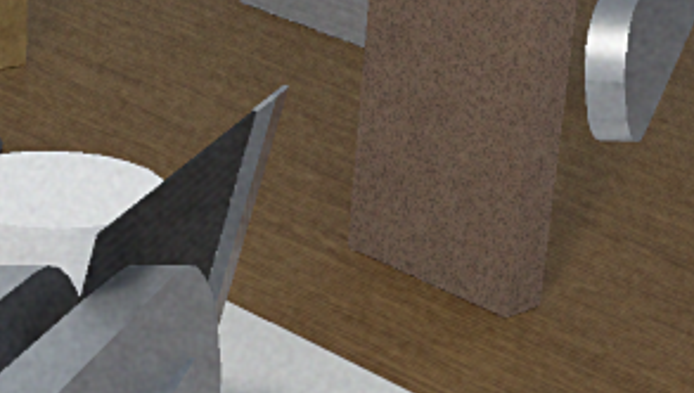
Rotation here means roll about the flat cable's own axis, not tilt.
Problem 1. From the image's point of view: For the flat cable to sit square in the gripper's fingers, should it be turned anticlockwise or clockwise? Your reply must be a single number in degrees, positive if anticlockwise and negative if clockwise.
20

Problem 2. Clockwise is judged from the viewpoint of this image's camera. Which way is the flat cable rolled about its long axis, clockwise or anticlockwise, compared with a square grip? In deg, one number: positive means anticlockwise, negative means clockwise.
-20

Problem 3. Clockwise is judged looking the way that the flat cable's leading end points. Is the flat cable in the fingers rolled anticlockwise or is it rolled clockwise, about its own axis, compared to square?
clockwise

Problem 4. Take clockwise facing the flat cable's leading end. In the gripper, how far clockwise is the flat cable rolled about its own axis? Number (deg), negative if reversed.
-20

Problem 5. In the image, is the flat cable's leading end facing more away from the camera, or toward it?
away
